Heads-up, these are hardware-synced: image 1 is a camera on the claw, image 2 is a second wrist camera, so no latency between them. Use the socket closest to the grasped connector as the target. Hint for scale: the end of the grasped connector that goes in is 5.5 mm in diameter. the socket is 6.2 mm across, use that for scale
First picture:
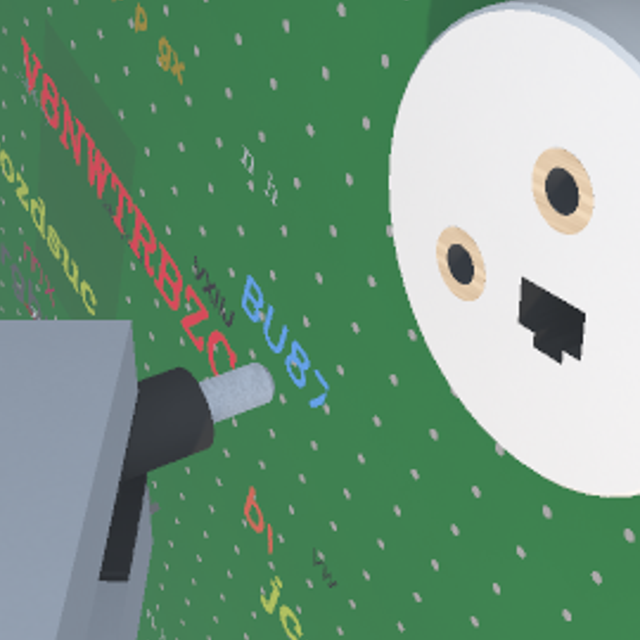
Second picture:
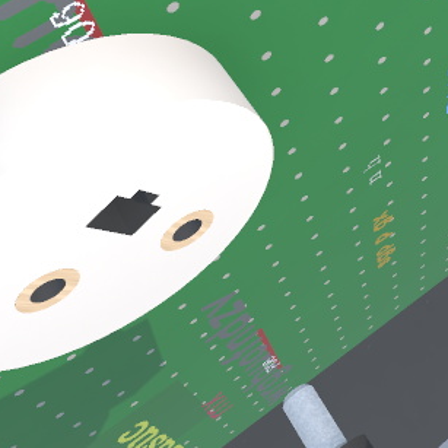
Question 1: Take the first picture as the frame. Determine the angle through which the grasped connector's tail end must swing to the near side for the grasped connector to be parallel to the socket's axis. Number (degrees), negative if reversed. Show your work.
If it were straight, the grasped connector would be seen about 65° from end-on
It's seen about 65° from end-on
Its tail end leans 65 - 65 = 0°
=> 0
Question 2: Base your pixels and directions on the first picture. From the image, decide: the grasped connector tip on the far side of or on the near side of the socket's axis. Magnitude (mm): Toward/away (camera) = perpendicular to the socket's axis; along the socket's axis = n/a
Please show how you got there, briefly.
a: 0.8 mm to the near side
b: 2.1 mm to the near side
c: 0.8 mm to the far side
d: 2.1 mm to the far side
The first picture: tip at [266, 380], socket at [460, 264]
The second picture: tip at [294, 392], socket at [187, 230]
Let g be the gap along the axis, d the offset away from the first picture's camera, and s the offset downward in the first picture
s ≈ 5.8 mm
In the first picture it looks 28.4 mm out along the axis: 0.82 g + 0.57 d - 0.01 s = 28.4
In the second picture it looks 1.2 mm across the axis (right is positive): 0.86 d + 0.52 s = 1.2
Solving: g = 36.2 mm, d = -2.1 mm
=> b
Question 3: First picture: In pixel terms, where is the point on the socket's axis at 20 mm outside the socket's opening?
[345, 304]
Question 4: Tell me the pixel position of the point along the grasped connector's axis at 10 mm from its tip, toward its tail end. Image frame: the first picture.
[199, 405]
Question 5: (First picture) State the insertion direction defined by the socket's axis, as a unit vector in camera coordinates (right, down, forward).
[0.84, -0.32, 0.44]
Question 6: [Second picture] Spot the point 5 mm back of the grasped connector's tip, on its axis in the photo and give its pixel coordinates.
[312, 421]
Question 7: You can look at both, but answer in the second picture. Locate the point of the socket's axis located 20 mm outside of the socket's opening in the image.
[242, 321]
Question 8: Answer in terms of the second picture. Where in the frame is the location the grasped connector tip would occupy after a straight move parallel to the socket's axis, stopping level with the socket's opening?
[185, 213]
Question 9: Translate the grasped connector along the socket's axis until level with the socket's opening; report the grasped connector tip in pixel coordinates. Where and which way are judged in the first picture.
[482, 299]
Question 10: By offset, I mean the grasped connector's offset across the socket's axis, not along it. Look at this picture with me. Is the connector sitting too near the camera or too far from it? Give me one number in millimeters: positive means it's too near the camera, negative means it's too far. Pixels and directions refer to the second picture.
+6.1 mm
